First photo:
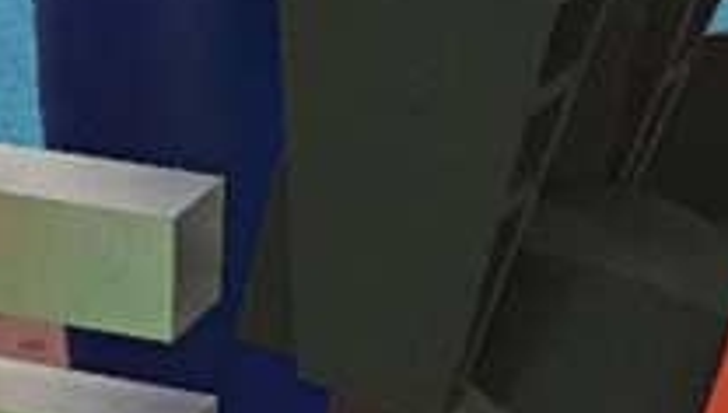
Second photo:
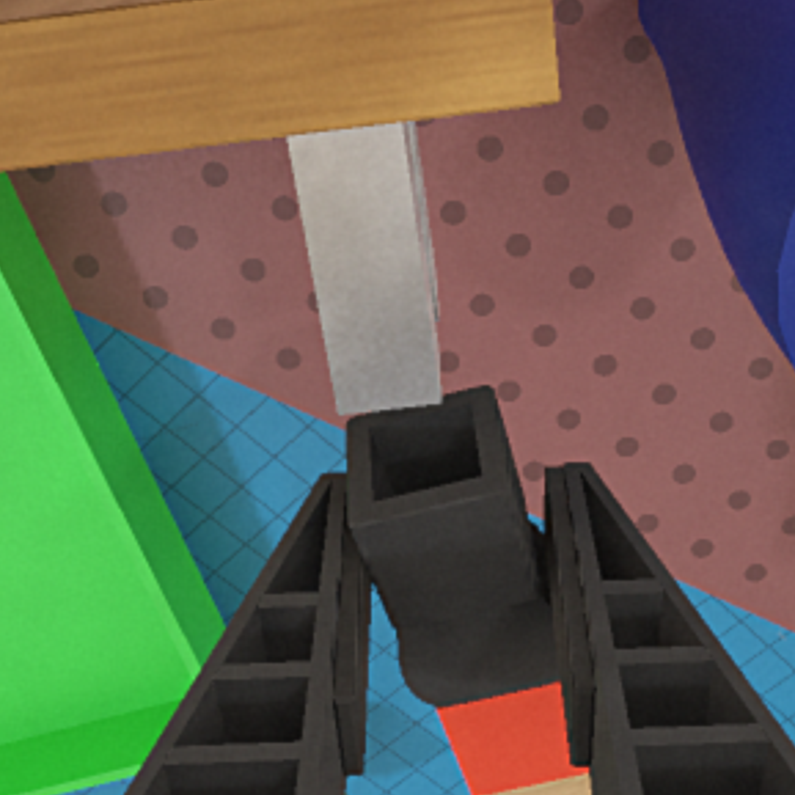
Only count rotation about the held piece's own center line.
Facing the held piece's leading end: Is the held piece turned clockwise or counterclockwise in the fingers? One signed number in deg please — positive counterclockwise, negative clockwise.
4
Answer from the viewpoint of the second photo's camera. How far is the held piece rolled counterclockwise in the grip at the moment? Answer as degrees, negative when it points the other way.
4
